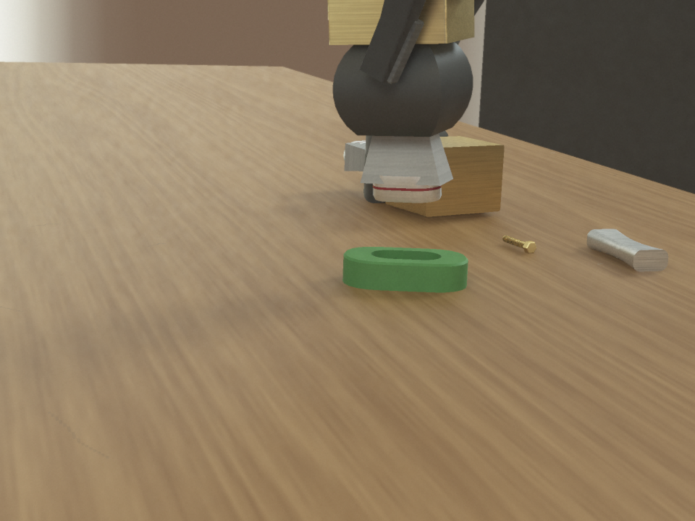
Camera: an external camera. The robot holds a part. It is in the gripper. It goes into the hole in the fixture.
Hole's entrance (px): (406, 254)
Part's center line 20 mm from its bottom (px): (405, 144)
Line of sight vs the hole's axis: 78°
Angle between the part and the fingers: 27°
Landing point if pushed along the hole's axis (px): (404, 252)
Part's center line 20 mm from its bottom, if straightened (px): (409, 144)
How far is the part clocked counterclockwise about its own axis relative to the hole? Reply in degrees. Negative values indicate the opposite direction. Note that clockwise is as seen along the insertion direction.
-22
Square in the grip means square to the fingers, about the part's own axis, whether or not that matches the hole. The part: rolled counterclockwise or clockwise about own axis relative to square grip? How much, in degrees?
4° counterclockwise
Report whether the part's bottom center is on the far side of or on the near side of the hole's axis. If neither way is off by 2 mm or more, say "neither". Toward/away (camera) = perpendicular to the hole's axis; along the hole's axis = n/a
Far side
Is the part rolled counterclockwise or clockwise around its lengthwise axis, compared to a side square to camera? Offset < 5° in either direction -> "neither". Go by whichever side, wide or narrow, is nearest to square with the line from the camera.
Clockwise
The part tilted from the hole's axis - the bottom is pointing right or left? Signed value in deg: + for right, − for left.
4
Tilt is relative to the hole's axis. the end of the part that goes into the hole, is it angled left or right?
right
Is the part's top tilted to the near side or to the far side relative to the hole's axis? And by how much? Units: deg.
1° to the near side
